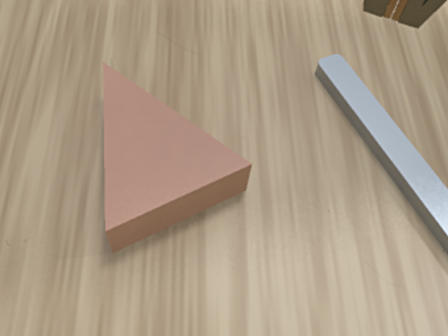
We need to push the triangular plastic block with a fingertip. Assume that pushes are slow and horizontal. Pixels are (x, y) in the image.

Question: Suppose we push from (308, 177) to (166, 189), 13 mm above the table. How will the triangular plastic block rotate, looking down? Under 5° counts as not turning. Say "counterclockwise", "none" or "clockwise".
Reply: clockwise

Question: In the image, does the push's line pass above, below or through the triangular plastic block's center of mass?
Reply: Below it

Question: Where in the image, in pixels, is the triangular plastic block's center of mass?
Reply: (153, 160)

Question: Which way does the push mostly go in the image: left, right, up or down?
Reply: left
